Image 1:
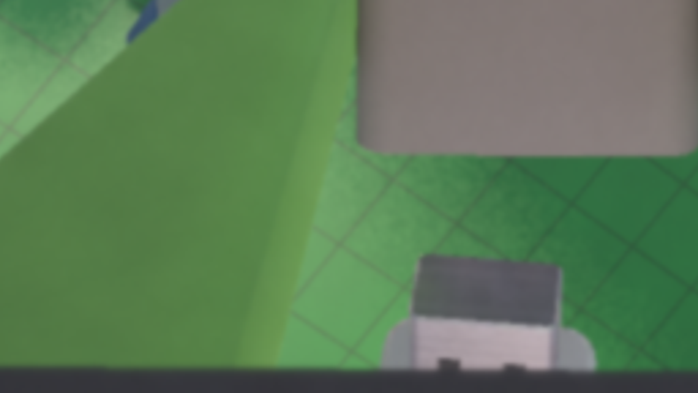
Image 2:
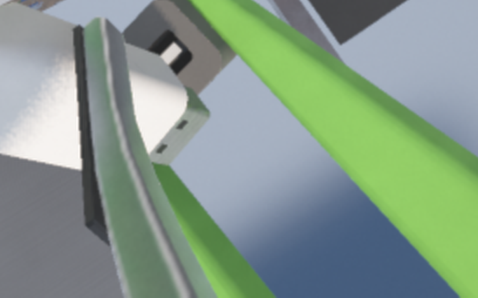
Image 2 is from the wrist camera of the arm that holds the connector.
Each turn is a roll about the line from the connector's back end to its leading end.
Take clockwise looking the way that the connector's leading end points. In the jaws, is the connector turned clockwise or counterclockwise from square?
Counterclockwise
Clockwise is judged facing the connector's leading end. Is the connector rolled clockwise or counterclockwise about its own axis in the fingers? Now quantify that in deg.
Clockwise, 12.7 degrees
